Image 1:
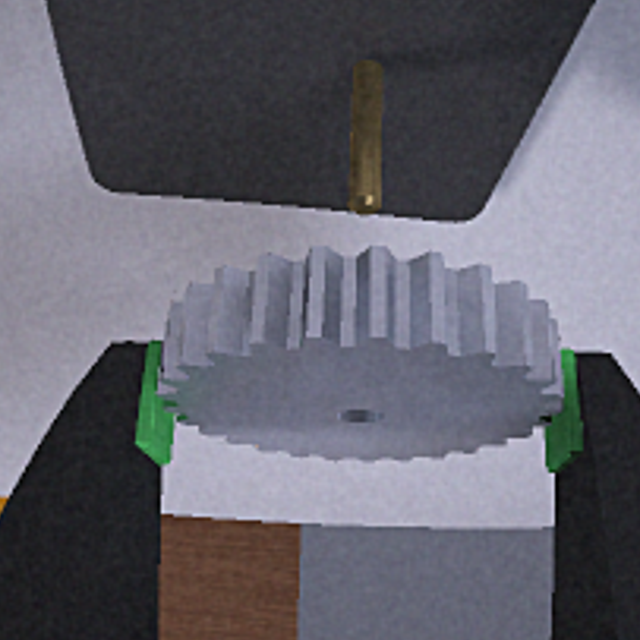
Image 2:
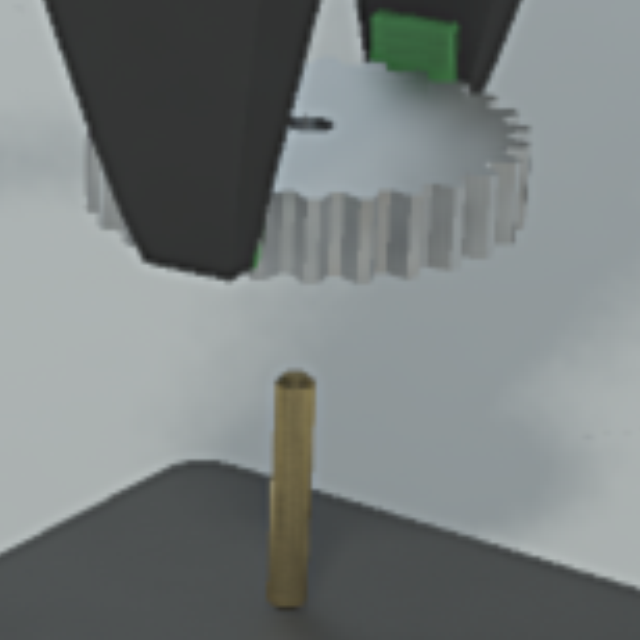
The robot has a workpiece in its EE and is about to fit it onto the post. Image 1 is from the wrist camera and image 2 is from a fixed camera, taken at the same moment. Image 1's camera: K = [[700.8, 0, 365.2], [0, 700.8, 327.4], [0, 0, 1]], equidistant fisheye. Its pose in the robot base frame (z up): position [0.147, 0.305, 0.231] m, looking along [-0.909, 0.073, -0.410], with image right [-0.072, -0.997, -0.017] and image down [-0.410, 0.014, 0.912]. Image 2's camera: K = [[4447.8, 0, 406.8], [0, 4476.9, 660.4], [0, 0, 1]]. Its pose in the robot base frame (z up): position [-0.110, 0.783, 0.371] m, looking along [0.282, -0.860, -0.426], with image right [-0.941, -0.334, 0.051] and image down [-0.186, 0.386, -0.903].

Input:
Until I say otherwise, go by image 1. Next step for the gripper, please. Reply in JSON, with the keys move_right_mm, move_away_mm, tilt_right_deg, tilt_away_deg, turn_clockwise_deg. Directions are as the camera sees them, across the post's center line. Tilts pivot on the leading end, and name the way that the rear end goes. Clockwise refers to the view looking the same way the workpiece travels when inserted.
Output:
{"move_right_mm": 0.0, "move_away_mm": -0.3, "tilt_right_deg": 0, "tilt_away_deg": 0, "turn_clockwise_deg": 0}
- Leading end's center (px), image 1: (361, 344)
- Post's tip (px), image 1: (364, 210)
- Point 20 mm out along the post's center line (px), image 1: (362, 333)
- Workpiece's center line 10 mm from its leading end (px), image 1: (360, 416)
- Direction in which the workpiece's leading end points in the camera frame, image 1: [0.02, -0.91, 0.41]
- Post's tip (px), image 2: (296, 374)
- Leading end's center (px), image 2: (305, 205)
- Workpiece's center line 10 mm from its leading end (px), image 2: (309, 124)
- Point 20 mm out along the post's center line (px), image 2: (303, 217)
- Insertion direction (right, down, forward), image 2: [-0.05, 0.90, 0.43]
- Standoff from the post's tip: 21.5 mm
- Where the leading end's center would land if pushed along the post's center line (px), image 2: (298, 375)
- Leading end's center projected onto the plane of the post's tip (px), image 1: (364, 211)
